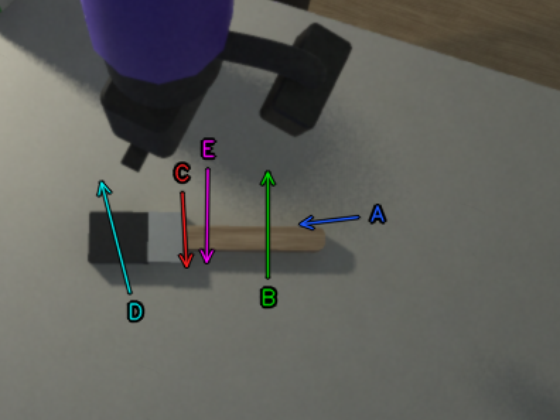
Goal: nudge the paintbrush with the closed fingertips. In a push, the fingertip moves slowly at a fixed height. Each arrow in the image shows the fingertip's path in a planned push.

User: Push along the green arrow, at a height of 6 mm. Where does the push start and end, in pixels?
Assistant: From (267, 277) to (267, 172)

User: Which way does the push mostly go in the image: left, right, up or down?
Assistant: up

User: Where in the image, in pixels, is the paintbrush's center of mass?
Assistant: (187, 238)

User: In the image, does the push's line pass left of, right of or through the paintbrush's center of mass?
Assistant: Right of it

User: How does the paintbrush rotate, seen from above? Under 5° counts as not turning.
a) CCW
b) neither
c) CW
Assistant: a
